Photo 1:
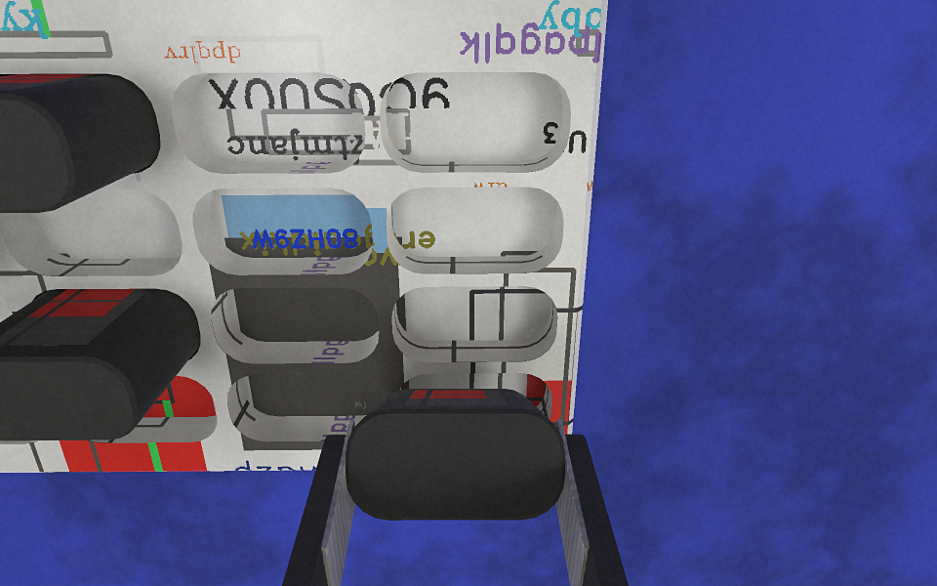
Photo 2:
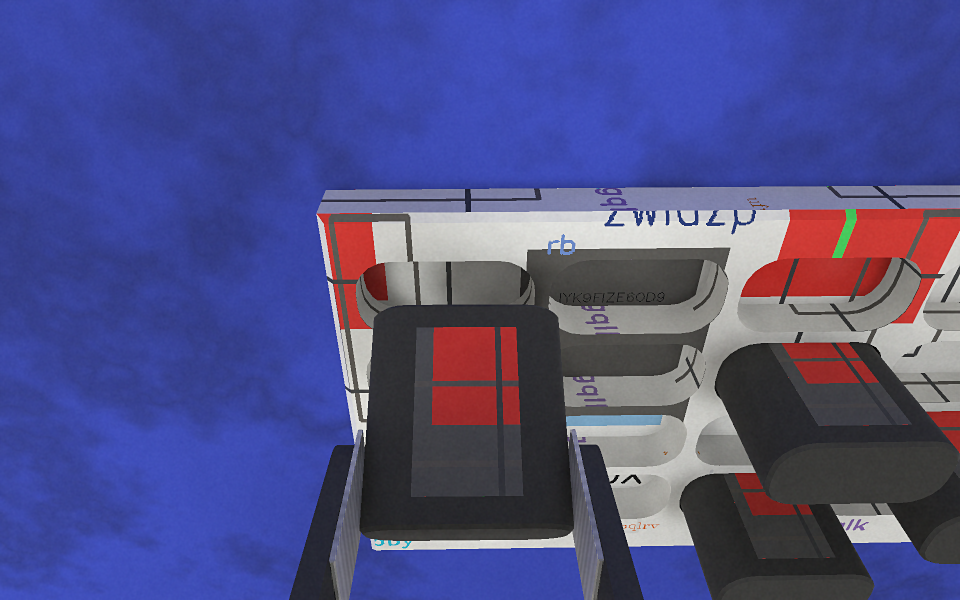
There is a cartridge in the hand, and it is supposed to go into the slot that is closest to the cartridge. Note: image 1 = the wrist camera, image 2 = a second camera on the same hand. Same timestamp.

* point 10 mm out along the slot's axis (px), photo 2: (444, 329)
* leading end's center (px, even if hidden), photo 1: (456, 428)
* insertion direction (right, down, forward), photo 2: [-0.02, -0.58, 0.81]
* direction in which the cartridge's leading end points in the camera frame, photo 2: [-0.01, -0.90, 0.45]
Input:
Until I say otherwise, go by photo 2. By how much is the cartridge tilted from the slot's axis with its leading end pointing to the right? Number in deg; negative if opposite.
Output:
-1
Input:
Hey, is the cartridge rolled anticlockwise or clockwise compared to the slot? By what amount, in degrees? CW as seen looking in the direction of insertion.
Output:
clockwise, 1°
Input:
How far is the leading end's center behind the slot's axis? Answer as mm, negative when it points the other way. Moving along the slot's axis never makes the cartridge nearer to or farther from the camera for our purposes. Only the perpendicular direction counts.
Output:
-0.2
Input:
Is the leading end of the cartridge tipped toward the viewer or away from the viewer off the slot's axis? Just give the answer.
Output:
toward
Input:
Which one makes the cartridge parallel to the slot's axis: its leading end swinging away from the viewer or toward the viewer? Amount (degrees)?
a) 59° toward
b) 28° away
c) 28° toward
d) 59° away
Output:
b
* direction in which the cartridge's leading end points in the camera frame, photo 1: [-0.01, 0.07, 1.00]
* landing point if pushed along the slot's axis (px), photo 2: (466, 299)
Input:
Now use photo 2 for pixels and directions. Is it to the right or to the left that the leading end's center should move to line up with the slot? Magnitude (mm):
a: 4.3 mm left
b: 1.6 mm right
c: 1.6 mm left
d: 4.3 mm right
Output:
a
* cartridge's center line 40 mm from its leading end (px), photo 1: (455, 464)
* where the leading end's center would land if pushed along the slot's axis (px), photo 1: (456, 407)
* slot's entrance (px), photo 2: (445, 300)
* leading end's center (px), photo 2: (466, 323)
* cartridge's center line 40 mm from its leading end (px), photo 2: (467, 533)
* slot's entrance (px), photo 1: (474, 407)
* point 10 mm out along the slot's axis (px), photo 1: (475, 432)
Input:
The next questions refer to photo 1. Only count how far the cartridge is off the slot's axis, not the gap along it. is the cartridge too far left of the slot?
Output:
yes
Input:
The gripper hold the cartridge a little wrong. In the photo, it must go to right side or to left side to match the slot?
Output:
Right side
